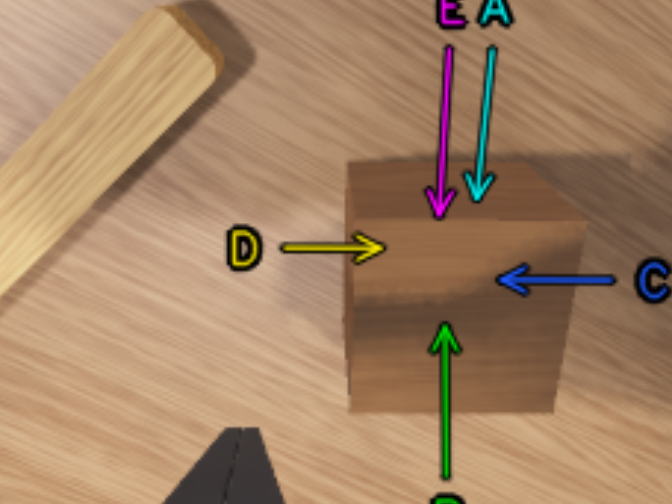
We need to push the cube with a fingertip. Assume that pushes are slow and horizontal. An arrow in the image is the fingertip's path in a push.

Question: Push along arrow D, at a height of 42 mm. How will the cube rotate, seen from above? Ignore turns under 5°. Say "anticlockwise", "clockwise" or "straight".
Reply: clockwise
